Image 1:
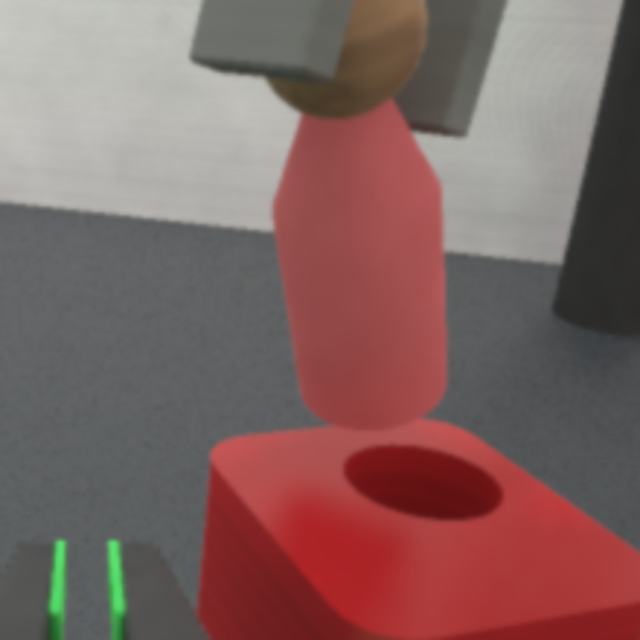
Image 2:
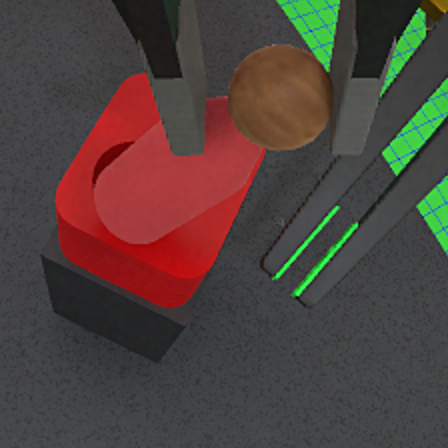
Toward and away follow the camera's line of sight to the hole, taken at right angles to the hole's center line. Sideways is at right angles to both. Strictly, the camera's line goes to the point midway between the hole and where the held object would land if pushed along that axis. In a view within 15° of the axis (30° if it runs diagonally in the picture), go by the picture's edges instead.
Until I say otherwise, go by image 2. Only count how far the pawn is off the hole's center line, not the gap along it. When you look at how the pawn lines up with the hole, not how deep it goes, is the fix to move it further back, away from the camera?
Yes
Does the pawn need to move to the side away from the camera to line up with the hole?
Yes
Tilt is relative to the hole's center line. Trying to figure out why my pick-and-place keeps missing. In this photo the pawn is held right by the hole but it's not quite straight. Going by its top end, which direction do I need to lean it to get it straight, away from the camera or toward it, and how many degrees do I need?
Toward the camera, 6°
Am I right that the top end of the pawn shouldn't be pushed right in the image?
Yes
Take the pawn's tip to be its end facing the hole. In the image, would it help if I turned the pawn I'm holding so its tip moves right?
Yes
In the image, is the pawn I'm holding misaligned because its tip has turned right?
No
